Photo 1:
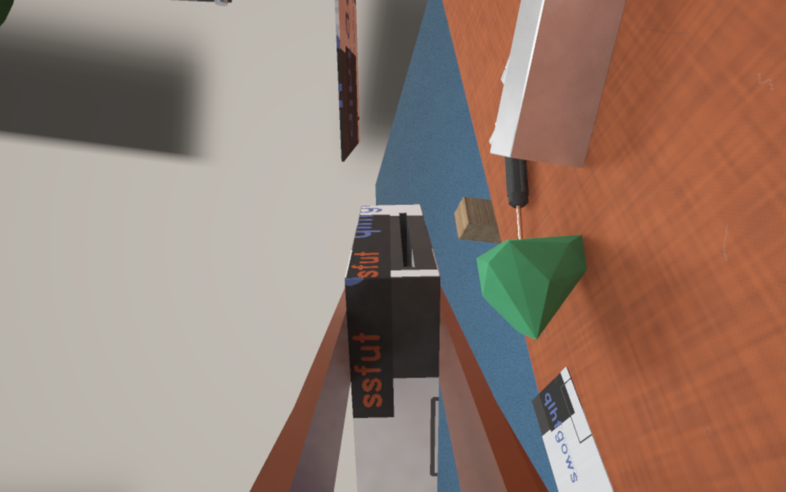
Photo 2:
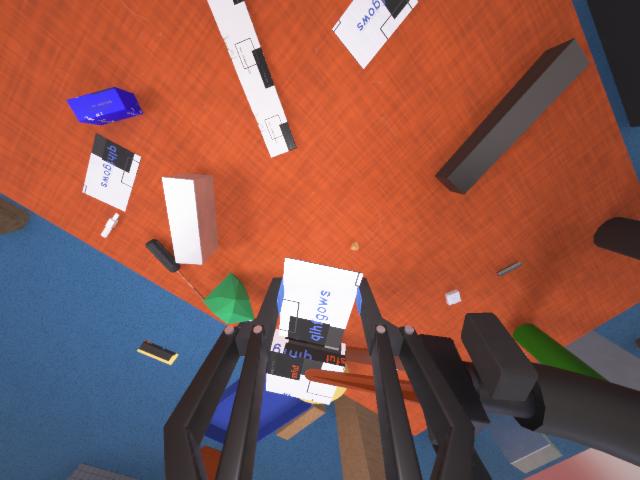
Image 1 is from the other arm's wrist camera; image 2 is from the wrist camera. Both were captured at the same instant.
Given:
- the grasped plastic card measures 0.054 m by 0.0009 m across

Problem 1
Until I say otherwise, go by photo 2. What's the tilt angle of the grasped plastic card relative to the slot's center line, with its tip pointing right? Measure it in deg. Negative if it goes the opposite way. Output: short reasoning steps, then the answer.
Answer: Tip at [308, 341]
50 mm back along its center line: [316, 302]
If it were straight, that would be at [317, 303]
The difference has a component of 1.0 px left
At about 1.31 px/mm, that's 1.0 / 1.31 = 0.8 mm
Its back end leans asin(0.8 / 50) = 1° that way, so its tip points right
=> 1

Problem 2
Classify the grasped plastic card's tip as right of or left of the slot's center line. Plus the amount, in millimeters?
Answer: 3.6 mm left

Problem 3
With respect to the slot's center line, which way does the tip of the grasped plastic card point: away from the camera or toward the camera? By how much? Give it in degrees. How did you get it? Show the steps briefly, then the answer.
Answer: If it were straight, the grasped plastic card would be seen about 33° from end-on
It's seen about 34° from end-on
Its back end leans 34 - 33 = 1° away from the camera, so its tip points toward the camera
=> 1° toward

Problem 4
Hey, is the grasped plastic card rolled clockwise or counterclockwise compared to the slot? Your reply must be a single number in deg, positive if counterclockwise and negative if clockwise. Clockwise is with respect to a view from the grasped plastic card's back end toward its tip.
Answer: -1

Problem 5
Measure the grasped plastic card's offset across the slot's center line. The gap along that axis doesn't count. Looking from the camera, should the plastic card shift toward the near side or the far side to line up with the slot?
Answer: Far side

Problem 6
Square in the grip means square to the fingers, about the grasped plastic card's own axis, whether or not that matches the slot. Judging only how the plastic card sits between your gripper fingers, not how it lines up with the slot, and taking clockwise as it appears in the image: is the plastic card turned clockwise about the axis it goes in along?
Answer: Yes

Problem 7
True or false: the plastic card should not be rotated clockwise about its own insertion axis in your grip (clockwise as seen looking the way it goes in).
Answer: True
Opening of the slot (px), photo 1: [405, 234]
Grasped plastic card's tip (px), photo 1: [352, 150]
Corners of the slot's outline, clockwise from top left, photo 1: [398, 212], [406, 212], [414, 266], [403, 267]
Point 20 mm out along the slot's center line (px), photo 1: [404, 173]
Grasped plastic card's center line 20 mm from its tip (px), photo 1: [350, 83]
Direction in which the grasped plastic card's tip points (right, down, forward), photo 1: [0.01, 0.95, 0.31]
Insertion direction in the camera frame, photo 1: [0.02, 0.94, 0.33]
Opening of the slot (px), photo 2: [312, 343]
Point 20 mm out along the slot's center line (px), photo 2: [315, 331]
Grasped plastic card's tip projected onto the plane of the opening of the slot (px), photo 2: [304, 358]
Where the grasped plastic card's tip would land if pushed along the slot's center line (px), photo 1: [356, 231]

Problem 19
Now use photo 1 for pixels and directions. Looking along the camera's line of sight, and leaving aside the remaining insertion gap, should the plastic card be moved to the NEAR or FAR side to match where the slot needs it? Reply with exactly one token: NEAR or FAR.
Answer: NEAR

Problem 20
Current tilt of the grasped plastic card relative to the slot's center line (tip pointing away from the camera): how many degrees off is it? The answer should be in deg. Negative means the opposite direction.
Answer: -1

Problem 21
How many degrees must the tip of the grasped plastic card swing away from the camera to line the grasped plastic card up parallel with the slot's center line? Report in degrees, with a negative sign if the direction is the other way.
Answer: 1

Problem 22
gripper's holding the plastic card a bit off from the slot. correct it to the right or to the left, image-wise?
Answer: to the right

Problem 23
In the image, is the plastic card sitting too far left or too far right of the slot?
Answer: Left
